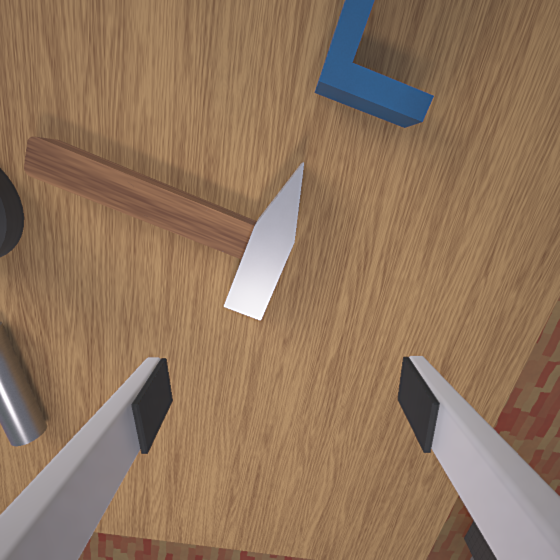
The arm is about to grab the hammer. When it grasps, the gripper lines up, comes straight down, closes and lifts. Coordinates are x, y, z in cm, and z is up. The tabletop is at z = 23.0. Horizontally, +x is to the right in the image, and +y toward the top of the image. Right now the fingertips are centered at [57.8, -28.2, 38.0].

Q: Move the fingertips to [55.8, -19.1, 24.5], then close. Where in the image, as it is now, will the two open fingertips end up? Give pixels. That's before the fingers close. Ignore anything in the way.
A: [190, 143] and [316, 141]

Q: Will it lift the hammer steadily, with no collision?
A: No.
